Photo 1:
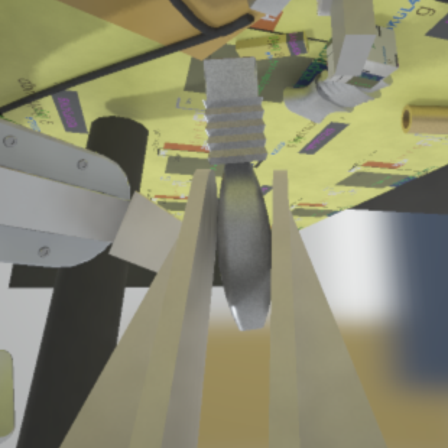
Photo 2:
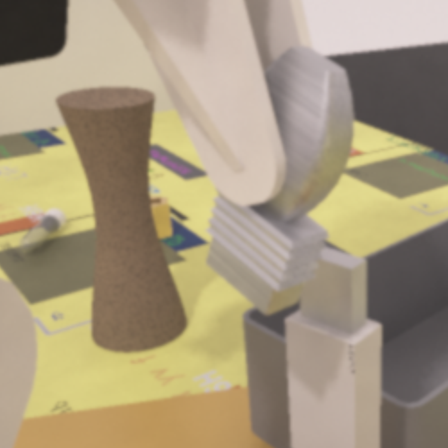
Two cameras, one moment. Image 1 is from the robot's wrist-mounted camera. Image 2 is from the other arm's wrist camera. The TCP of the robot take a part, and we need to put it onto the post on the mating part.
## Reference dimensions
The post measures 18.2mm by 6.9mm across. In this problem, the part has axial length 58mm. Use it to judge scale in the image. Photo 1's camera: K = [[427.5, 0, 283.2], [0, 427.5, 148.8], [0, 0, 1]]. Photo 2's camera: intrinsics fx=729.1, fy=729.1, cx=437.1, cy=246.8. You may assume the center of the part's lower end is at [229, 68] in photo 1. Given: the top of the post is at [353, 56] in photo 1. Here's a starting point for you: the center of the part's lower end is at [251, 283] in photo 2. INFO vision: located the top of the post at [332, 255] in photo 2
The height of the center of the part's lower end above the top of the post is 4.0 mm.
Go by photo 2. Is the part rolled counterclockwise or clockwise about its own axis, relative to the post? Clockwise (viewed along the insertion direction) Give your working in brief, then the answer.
Across its leading end, its midline runs from [221, 257] to [282, 309]
Matched to the post, that would run from [218, 258] to [285, 308]
So it's rolled about 5° clockwise
Final answer: Clockwise
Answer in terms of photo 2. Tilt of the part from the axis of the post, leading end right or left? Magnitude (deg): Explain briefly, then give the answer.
Leading end at [251, 283]
50 mm back along its center line: [307, 96]
If it were straight, that would be at [236, 75]
The difference has a component of 70.1 px right
At about 4.86 px/mm, that's 70.1 / 4.86 = 14.4 mm
Its back end leans asin(14.4 / 50) = 17° that way, so its leading end points left
Final answer: 17 degrees left
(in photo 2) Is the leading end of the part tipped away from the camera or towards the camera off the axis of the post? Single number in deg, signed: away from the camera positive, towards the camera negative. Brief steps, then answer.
If it were straight, the part would be seen about 62° from end-on
It's seen about 54° from end-on
Its back end leans 62 - 54 = 8° towards the camera, so its leading end points away from the camera
Final answer: 8
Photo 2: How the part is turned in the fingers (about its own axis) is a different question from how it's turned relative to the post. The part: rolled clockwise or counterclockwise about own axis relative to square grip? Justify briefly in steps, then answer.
Across its leading end, its midline runs from [221, 257] to [282, 309]
Square in the fingers, that would run from [218, 258] to [286, 308]
So it's rolled about 6° clockwise
Final answer: Clockwise
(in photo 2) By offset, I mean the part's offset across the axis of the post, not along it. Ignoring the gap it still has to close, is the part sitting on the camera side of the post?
Yes
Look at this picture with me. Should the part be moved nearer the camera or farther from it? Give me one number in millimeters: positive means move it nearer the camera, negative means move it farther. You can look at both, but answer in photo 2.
-21.3 mm
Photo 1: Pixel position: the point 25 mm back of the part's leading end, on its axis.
[238, 175]
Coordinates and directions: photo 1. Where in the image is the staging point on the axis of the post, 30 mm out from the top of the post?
[363, 176]
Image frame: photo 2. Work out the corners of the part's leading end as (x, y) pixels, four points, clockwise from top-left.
[204, 263], [238, 252], [299, 302], [265, 316]
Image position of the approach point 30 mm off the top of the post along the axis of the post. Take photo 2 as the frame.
[330, 151]
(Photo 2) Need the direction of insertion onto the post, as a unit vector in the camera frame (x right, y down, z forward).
[-0.05, 0.90, 0.42]
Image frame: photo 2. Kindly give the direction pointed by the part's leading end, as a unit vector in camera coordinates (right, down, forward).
[-0.36, 0.80, 0.48]
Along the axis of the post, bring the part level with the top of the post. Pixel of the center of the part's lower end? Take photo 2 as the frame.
[252, 297]
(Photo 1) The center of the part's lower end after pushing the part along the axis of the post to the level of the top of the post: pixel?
[230, 53]
